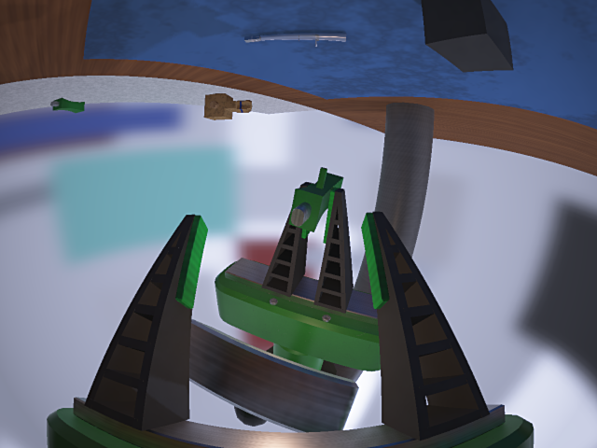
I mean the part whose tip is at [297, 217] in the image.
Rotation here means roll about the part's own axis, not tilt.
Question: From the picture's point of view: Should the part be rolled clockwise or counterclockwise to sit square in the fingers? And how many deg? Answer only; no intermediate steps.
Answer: 5 degrees counterclockwise

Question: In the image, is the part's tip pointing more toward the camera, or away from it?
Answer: toward

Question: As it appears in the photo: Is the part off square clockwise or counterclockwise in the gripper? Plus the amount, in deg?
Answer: 5 degrees clockwise

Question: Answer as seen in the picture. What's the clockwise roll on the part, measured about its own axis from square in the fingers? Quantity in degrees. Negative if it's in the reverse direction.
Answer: 5

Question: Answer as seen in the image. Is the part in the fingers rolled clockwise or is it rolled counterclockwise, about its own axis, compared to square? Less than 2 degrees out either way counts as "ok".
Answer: clockwise
